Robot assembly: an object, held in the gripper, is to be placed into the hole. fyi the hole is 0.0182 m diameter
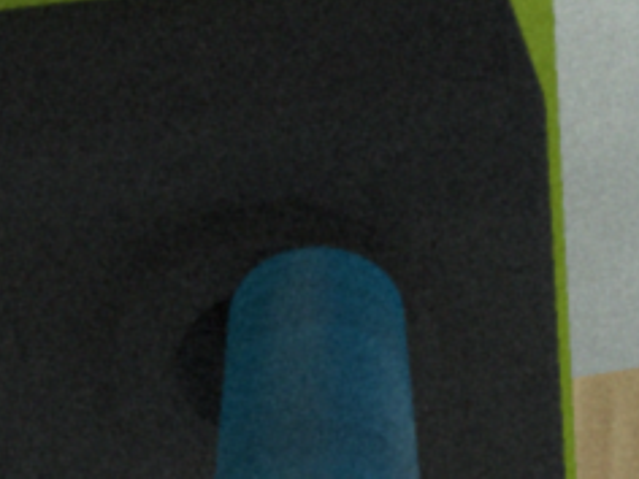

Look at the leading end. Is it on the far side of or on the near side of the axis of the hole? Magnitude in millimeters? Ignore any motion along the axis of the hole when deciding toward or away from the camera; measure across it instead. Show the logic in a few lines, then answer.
Leading end at (316, 306), hole at (277, 374)
Gap along the axis ≈ 1.3 mm
Pushed straight in, it lands at (316, 295)
Its miss has a component of 77.3 px to the near side
Scale that way ≈ 8.87 px/mm
Offset = 77.3 / 8.87 = 8.7 mm
Answer: near side, 8.7 mm

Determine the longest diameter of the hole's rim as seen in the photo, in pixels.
205 px

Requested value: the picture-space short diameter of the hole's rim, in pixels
155 px

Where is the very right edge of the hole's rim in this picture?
(379, 370)

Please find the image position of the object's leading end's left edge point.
(246, 307)

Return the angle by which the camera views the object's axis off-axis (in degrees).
42 degrees

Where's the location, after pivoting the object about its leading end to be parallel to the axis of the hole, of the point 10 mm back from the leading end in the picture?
(320, 401)

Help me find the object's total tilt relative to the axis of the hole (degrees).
2 degrees
